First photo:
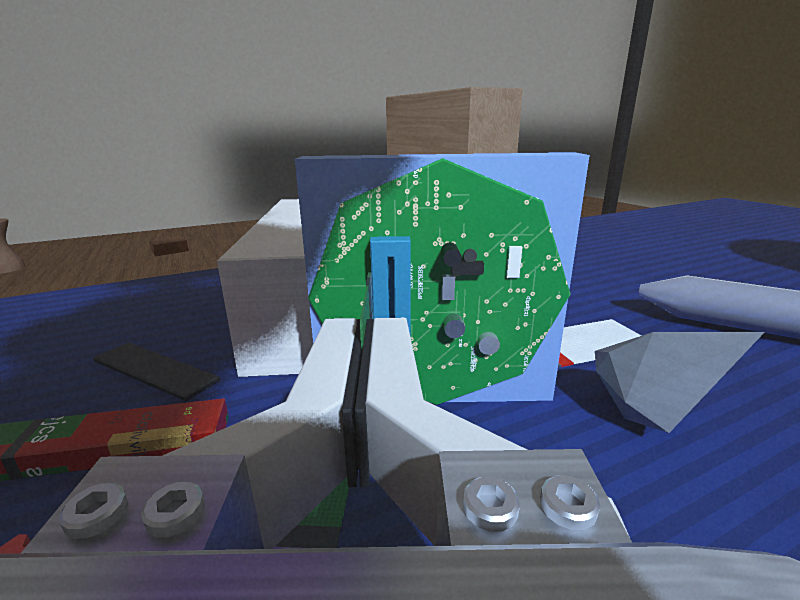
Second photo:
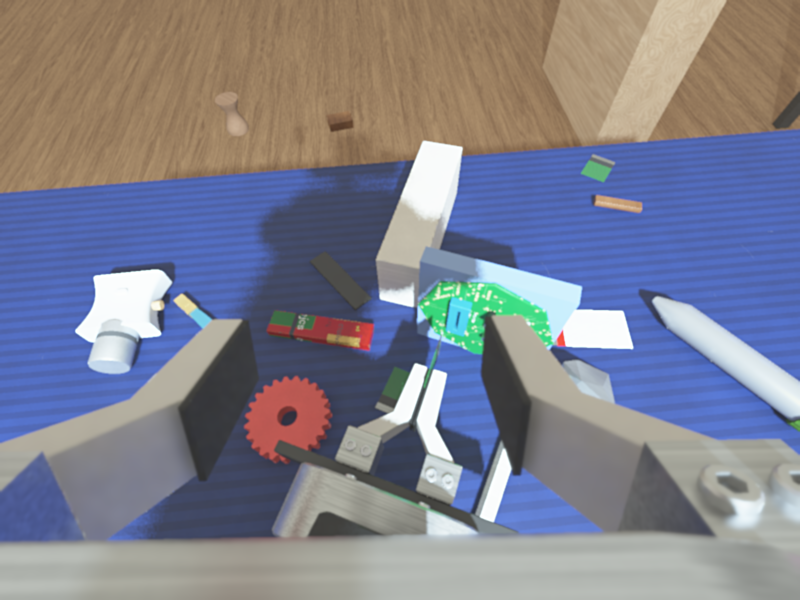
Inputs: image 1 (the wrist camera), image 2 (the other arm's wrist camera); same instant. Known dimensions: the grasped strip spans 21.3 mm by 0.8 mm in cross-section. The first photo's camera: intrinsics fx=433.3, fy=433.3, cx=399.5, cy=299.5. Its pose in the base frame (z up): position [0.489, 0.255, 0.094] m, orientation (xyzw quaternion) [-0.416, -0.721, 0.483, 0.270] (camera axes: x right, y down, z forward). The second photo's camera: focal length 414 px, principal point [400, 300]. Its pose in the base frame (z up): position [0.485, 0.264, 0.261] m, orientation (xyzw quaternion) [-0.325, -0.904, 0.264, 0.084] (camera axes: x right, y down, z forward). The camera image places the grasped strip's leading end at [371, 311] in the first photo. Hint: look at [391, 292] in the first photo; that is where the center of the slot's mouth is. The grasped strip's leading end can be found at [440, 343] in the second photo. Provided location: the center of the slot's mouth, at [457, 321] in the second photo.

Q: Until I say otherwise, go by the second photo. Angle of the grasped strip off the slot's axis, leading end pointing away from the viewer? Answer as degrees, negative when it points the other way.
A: 2
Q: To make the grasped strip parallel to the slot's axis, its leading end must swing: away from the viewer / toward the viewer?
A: toward
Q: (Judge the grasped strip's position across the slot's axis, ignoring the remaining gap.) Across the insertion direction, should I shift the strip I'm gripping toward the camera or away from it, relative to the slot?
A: I should shift it away from the camera.
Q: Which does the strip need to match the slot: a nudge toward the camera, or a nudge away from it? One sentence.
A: It needs a nudge away from the camera.
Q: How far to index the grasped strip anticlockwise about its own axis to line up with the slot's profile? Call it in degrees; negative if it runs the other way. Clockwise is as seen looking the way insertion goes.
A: 0
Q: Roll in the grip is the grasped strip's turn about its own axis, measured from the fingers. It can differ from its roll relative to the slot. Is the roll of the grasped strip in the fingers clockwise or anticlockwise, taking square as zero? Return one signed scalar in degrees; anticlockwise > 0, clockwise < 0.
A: 0
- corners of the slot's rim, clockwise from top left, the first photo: [387, 257], [393, 257], [394, 326], [389, 326]
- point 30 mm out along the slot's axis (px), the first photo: [390, 339]
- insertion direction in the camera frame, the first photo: [-0.01, -0.39, 0.92]
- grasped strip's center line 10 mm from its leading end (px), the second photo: [435, 358]
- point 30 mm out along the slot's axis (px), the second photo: [442, 365]
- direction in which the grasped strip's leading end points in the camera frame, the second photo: [0.33, -0.78, 0.53]
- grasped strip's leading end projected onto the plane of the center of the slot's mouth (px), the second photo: [449, 317]
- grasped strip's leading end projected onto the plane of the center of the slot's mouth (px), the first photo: [374, 286]
